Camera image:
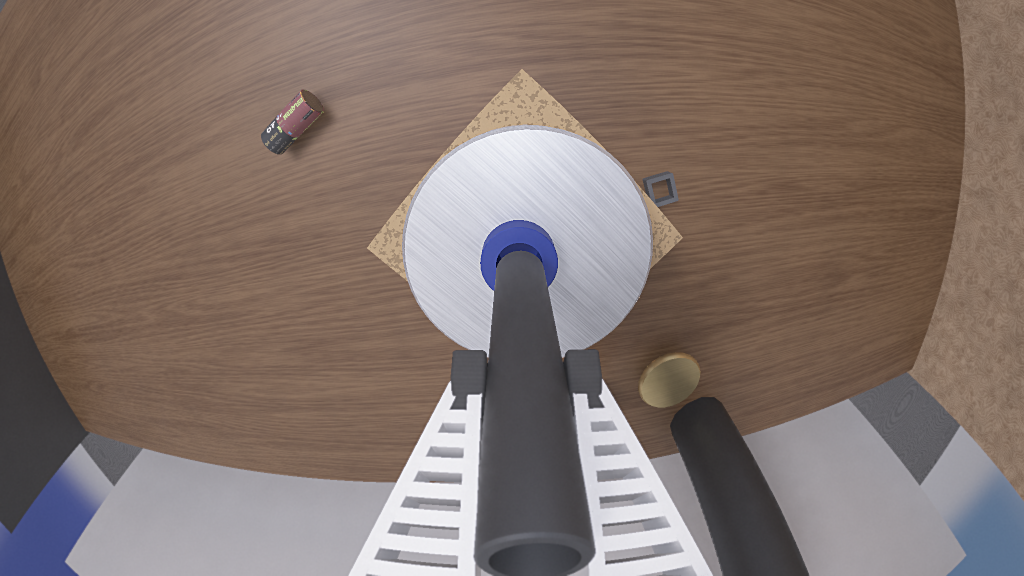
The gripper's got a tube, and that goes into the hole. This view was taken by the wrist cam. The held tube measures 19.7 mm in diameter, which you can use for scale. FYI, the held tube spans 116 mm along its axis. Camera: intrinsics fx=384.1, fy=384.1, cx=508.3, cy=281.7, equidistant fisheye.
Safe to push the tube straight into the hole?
Yes. It's lined up and straight, so guide it straight in.

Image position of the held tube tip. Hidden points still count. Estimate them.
(520, 273)

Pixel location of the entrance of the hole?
(519, 265)

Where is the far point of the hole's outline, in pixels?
(520, 286)

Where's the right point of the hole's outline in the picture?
(542, 263)

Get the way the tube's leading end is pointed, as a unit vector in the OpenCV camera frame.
[0.00, -0.41, 0.91]

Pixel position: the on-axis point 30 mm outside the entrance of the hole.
(521, 296)

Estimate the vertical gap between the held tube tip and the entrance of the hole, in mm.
9 mm
